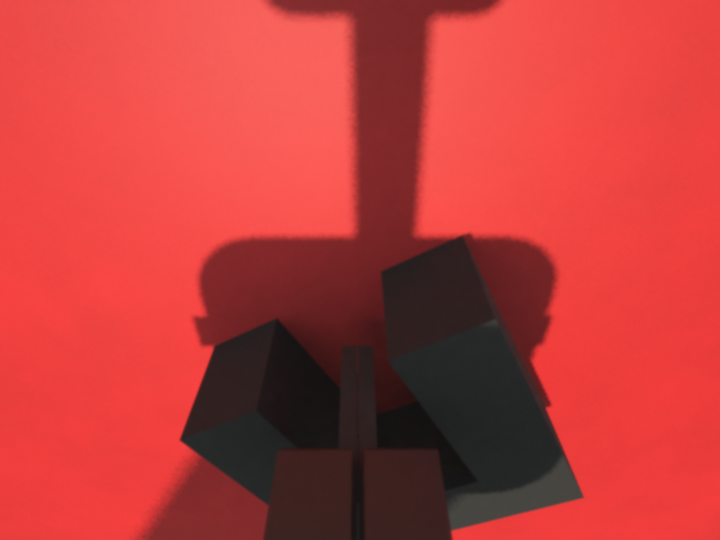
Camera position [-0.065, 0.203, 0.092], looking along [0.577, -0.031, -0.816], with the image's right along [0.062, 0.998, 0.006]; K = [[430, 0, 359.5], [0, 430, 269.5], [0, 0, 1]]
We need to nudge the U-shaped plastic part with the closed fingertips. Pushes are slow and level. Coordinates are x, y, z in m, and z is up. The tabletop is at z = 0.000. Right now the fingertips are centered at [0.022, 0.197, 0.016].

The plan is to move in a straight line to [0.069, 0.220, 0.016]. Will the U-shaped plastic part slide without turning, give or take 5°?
Yes.

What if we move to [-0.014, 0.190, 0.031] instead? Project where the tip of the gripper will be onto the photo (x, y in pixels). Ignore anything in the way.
[305, 309]
